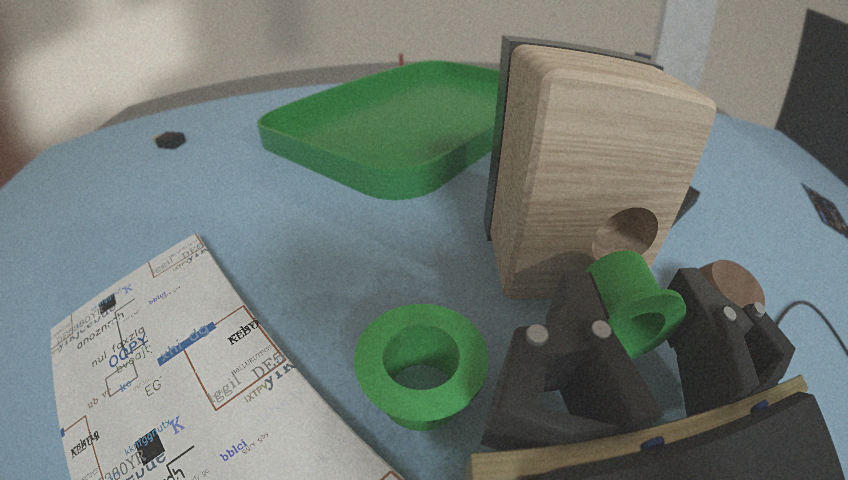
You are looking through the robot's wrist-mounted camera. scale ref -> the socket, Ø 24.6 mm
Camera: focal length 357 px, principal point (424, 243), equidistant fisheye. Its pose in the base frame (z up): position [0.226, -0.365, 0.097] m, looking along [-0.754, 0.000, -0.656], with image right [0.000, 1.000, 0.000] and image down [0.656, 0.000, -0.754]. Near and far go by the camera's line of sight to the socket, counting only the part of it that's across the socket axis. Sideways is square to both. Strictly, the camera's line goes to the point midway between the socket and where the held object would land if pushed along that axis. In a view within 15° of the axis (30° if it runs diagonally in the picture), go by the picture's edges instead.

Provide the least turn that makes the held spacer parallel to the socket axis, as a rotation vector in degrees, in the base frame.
[0, 0, 0]

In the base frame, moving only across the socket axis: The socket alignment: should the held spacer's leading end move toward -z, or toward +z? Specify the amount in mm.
+z, 10 mm

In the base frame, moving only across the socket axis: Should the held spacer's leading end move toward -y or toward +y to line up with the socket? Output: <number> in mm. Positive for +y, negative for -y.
5

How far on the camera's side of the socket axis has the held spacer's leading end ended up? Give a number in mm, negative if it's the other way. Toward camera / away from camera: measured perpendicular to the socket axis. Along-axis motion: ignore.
-4

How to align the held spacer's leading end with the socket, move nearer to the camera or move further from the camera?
nearer

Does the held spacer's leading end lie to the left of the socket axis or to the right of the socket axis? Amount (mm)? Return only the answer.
left, 10 mm

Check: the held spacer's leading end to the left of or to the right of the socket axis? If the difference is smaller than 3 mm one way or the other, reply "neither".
left

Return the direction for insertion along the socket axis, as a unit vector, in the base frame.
[-1.00, 0.00, 0.00]

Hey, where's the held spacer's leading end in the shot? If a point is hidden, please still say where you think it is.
(612, 278)

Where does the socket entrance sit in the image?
(626, 238)

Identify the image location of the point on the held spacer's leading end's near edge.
(600, 258)

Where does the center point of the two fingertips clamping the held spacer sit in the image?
(626, 293)

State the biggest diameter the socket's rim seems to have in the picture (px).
73 px

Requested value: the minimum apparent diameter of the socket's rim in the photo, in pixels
49 px

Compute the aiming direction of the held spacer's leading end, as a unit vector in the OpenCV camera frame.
[0.00, -0.66, 0.75]

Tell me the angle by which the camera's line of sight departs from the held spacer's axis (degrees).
54°

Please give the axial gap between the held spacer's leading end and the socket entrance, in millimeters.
9 mm

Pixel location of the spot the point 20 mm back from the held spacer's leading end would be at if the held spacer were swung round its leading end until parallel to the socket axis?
(634, 329)

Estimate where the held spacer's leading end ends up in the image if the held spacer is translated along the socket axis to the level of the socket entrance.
(603, 260)
